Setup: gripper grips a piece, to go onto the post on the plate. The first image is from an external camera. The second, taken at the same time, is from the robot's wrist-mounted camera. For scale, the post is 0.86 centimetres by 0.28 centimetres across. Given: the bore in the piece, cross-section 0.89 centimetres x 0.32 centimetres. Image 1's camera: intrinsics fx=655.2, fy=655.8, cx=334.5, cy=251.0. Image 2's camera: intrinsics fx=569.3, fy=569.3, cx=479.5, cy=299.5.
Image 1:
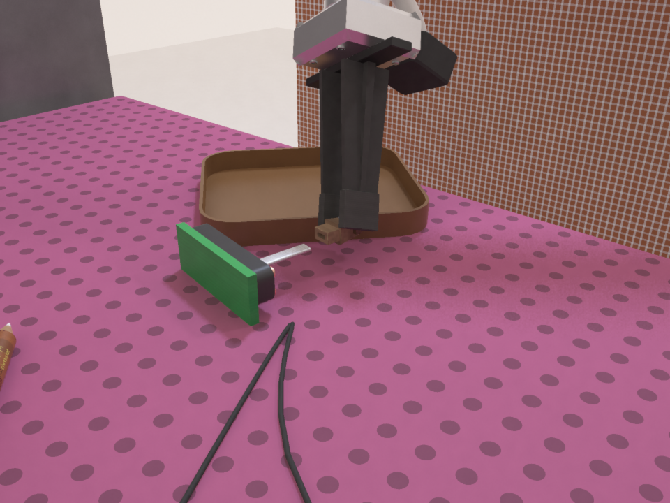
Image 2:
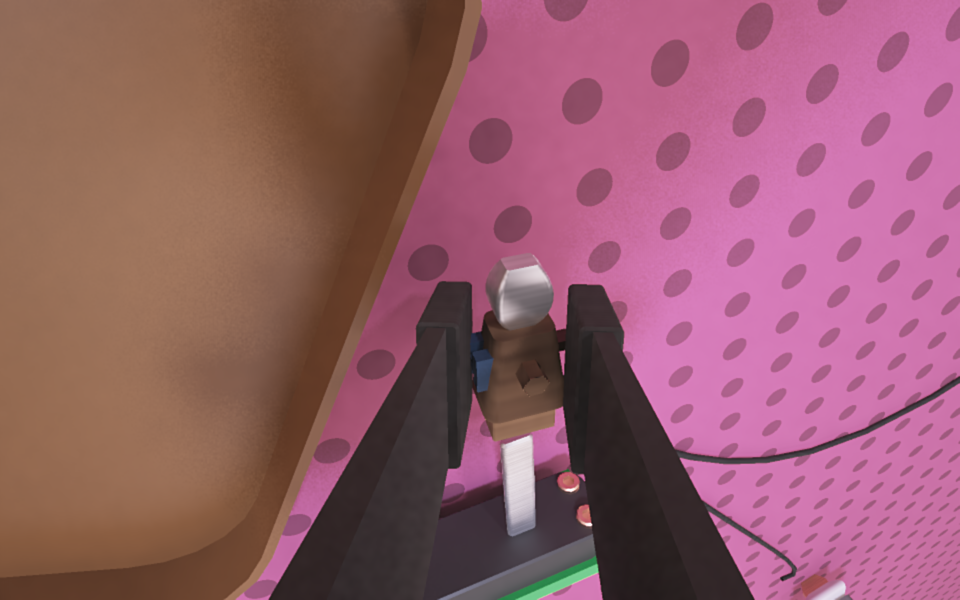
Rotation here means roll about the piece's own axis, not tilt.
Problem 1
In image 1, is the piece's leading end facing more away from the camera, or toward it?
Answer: toward
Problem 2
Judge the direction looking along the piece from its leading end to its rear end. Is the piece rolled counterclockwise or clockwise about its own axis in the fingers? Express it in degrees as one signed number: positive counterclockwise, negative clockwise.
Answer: -20.1
